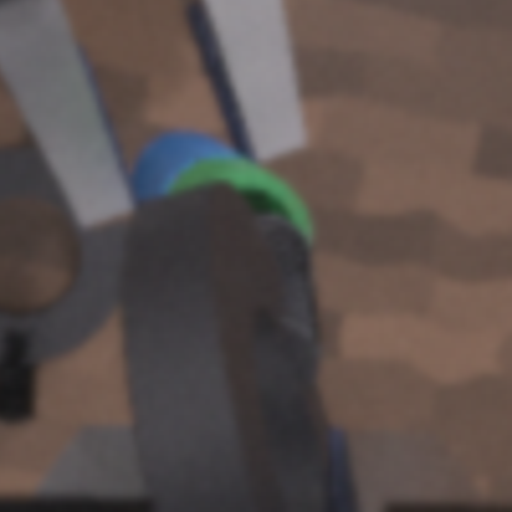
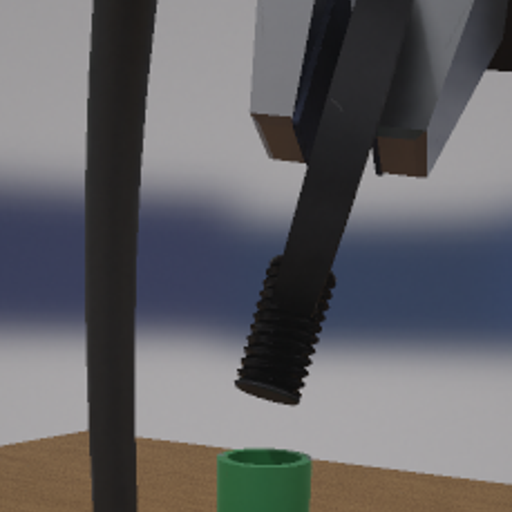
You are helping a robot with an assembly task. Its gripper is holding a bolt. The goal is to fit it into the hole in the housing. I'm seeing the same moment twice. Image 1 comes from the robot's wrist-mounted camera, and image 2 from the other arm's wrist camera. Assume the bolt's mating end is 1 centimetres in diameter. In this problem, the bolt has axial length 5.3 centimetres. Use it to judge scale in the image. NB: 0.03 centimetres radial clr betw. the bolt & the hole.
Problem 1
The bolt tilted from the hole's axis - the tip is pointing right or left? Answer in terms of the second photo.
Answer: Left

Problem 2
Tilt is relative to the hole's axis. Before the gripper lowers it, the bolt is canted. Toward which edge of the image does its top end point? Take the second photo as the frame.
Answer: Right

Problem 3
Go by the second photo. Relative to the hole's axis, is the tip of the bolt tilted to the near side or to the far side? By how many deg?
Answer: Near side, 15°
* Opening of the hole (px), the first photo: (243, 240)
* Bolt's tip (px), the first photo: (260, 257)
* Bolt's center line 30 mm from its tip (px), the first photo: (261, 458)
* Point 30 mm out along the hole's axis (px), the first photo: (310, 304)
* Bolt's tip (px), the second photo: (266, 395)
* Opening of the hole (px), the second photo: (264, 457)
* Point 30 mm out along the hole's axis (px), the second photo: (270, 229)
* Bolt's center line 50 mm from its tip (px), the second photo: (370, 42)
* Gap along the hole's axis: 8.8 mm
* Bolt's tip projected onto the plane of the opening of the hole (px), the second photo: (264, 456)
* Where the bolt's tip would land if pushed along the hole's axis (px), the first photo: (243, 242)

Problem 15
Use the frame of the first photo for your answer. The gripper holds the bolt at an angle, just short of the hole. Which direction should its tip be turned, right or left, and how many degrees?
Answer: Left, 10 degrees

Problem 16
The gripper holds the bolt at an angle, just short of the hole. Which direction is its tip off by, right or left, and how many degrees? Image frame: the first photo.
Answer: Right, 10 degrees
